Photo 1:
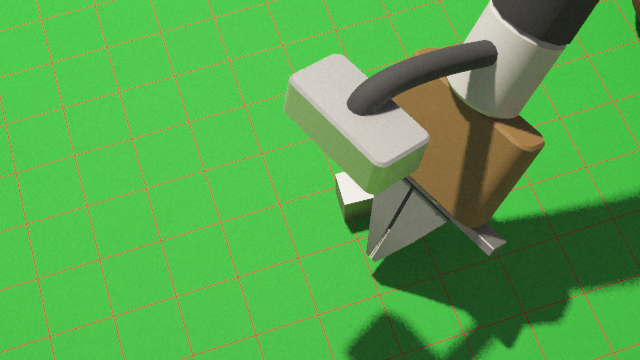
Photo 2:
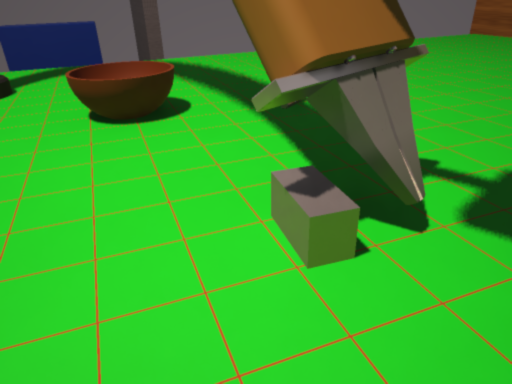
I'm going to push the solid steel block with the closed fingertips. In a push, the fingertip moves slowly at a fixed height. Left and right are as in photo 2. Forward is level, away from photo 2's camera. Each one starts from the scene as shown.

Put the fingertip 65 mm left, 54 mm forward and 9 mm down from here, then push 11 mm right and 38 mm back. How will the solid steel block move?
It slides along with almost no turn.

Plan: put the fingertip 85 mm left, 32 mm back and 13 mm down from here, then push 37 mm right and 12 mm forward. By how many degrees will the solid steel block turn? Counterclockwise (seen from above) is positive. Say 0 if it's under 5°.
13

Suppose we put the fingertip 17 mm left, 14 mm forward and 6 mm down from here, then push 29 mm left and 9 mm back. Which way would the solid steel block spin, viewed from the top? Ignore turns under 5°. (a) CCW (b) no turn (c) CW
a

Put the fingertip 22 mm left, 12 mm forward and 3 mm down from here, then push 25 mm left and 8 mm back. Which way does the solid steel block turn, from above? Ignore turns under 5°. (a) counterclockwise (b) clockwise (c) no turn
a

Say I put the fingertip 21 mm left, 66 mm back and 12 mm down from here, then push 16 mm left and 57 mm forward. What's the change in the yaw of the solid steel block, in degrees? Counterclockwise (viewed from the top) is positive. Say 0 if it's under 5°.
28

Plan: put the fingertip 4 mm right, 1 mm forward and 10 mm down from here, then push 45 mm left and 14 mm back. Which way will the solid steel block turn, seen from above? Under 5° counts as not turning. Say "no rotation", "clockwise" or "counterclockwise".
clockwise

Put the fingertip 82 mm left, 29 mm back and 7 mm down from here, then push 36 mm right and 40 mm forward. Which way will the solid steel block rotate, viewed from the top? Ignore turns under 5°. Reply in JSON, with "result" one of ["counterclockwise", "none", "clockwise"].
{"result": "clockwise"}

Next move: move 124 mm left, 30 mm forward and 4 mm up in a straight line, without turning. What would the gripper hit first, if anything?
The solid steel block

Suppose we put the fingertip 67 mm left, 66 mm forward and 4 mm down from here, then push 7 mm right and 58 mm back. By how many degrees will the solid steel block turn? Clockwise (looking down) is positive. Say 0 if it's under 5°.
-18
